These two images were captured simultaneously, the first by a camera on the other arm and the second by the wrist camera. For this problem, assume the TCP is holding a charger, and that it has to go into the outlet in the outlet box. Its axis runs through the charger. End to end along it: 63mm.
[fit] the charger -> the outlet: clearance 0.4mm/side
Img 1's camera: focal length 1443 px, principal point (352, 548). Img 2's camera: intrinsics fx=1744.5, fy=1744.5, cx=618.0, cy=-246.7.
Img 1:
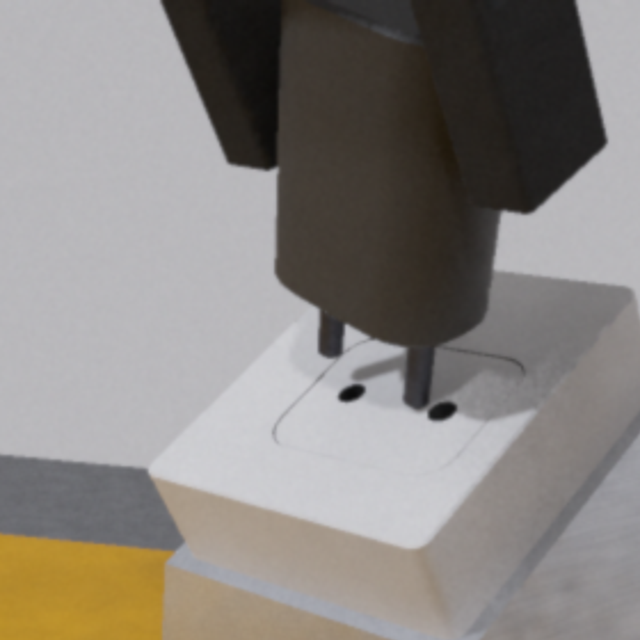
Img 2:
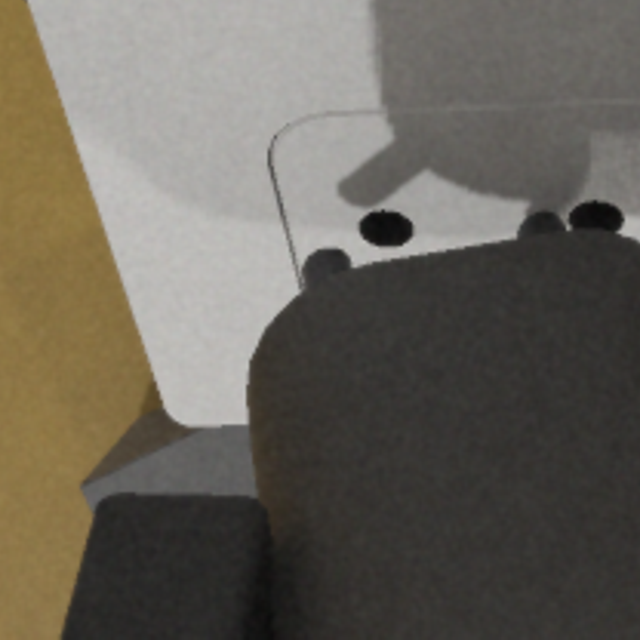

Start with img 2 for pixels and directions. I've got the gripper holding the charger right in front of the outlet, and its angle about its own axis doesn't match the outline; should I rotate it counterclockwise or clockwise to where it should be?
Rotate it 6° counterclockwise.
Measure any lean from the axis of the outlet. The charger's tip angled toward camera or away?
away
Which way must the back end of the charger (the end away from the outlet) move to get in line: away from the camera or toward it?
Away from the camera
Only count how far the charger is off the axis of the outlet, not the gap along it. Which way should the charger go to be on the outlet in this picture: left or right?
right
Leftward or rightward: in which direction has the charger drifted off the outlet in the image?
Leftward
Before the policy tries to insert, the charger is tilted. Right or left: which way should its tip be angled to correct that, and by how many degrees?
Right, 14 degrees
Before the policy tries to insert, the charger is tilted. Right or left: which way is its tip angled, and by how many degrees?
Left, 14 degrees
